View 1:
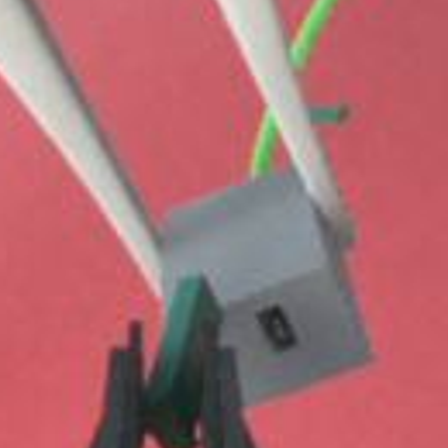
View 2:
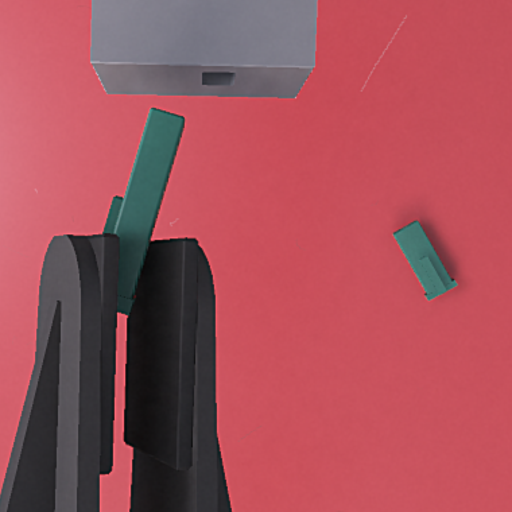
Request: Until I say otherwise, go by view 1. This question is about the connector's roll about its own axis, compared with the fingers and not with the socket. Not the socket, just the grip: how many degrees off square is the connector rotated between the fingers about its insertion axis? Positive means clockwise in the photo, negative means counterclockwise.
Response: -24°
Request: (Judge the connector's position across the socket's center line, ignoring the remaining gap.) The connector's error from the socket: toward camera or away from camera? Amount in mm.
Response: Toward camera, 15 mm.
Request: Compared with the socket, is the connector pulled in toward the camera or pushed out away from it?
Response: Pulled in
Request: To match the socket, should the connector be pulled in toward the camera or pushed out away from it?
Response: Pushed out
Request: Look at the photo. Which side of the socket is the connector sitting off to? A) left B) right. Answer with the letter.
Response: A
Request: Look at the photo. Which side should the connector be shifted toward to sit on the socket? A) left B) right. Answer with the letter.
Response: B
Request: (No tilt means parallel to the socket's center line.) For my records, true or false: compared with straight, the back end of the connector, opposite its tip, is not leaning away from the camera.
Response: False
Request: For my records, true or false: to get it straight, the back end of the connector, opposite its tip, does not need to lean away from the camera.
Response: True
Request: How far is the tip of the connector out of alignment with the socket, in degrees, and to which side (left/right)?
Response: 14 degrees, right
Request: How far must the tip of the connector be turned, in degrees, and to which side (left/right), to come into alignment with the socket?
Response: 14 degrees, left
